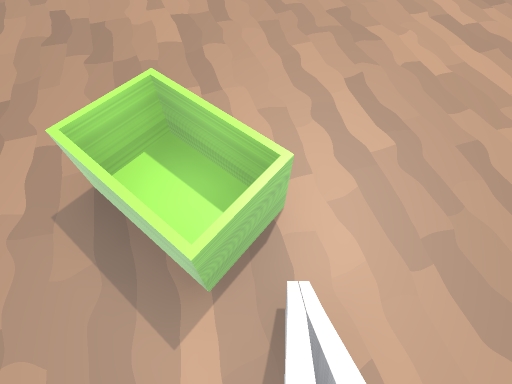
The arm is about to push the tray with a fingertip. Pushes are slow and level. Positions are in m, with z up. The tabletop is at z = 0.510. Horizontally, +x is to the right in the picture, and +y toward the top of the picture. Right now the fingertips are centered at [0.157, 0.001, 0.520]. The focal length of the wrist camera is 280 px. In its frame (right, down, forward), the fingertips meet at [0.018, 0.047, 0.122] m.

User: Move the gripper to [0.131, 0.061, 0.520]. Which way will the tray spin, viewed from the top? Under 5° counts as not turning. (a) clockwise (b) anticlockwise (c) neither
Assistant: b

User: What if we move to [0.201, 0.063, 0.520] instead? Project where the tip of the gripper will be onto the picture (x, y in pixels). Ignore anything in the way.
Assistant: [368, 182]

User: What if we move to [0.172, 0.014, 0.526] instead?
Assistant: [331, 265]

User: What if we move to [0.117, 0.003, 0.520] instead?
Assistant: [205, 296]
